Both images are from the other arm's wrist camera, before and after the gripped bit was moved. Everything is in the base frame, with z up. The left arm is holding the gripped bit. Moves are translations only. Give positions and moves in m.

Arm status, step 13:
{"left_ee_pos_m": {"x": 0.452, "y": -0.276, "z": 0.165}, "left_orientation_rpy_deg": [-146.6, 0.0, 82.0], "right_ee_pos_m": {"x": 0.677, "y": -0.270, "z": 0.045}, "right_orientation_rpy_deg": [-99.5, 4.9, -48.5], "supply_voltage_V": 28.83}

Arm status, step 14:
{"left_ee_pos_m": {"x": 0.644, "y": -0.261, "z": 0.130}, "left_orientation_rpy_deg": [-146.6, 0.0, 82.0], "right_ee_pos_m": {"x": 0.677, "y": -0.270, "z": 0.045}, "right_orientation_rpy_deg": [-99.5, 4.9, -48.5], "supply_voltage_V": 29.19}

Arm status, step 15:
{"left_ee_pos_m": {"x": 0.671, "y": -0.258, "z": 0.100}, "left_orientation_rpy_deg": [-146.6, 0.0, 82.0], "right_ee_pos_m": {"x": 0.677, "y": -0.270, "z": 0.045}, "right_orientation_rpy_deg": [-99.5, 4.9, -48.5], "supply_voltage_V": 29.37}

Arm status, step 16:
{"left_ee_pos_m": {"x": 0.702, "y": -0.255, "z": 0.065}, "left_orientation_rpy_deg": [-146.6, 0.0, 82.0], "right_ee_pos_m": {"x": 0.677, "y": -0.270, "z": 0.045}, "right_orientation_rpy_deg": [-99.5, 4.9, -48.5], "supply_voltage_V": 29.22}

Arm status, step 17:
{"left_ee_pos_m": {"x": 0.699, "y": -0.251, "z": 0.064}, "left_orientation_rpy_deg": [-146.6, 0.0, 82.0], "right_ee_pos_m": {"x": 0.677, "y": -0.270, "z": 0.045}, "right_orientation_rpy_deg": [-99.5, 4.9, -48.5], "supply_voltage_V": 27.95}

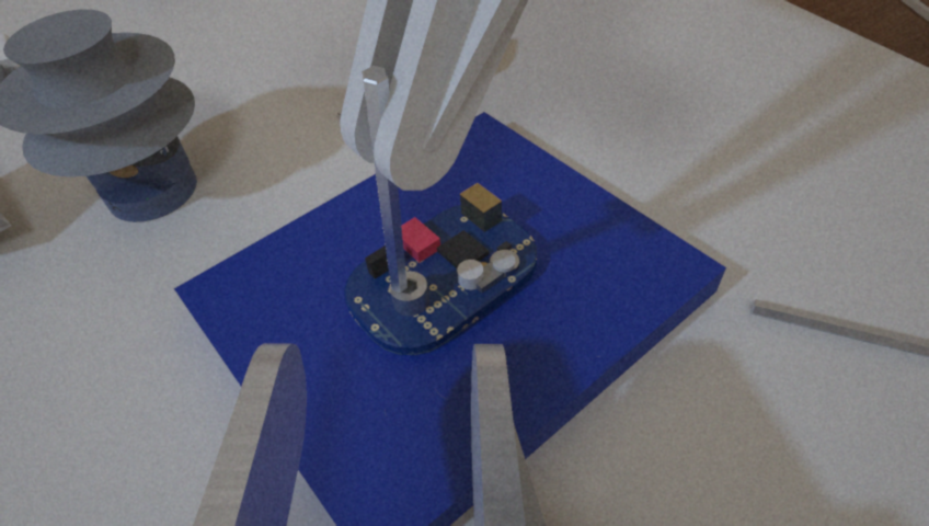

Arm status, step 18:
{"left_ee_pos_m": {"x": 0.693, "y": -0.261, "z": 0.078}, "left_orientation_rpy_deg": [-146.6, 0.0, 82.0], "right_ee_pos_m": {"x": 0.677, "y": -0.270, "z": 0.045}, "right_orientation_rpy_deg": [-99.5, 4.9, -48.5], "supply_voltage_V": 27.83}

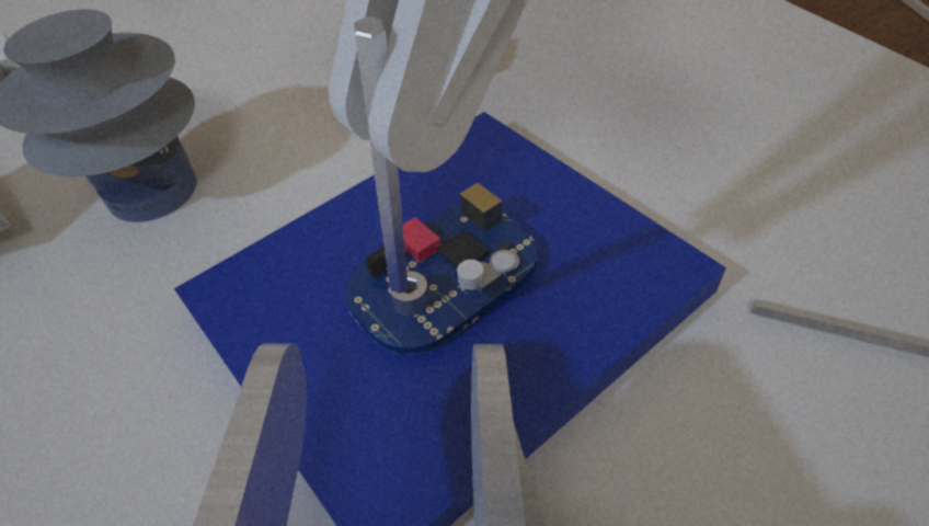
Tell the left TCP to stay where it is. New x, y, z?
{"x": 0.693, "y": -0.261, "z": 0.078}
